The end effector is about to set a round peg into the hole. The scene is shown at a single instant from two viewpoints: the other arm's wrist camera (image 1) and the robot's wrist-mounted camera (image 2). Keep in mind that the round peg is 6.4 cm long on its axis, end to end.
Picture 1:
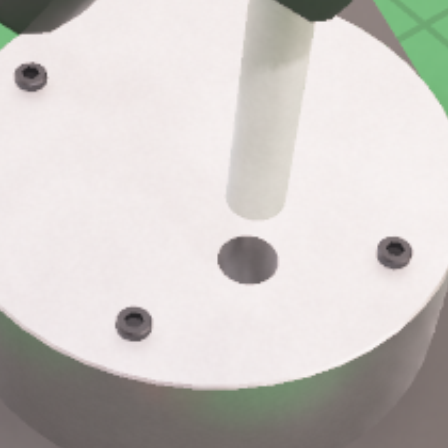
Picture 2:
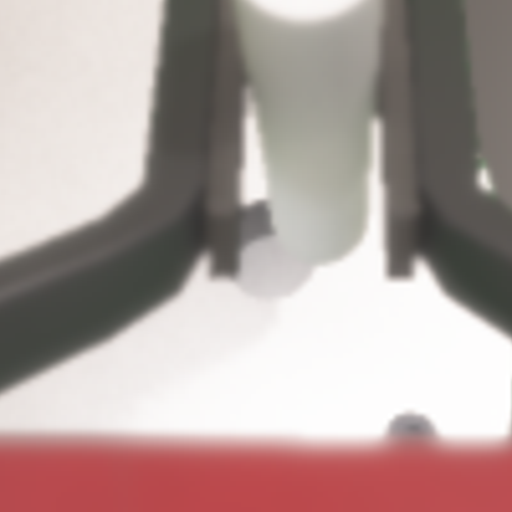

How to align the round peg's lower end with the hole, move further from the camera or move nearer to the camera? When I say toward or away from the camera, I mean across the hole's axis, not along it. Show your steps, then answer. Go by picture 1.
Tip at [255, 197], hole at [248, 259]
Gap along the axis ≈ 18.2 mm
Pushed straight in, it lands at [244, 284]
Its miss has a component of 24.8 px nearer to the camera
Scale that way ≈ 5.87 px/mm
Offset = 24.8 / 5.87 = 4.2 mm
=> Further
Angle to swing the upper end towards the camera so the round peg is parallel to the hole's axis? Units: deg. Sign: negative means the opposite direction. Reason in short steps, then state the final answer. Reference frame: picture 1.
Tip at [255, 197]
20 mm back along its center line: [271, 82]
If it were straight, that would be at [269, 84]
The difference has a component of 2.3 px further from the camera
At about 6.35 px/mm, that's 2.3 / 6.35 = 0.4 mm
Its upper end leans asin(0.4 / 20) = 1° that way, so its tip points nearer to the camera
=> 1
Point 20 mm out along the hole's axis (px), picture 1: [260, 162]
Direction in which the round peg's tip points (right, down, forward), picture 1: [-0.06, 0.59, 0.81]
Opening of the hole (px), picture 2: [270, 248]
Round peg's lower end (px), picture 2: [320, 214]
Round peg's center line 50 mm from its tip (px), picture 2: [310, 25]
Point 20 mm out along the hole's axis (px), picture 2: [265, 202]
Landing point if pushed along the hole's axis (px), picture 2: [319, 255]
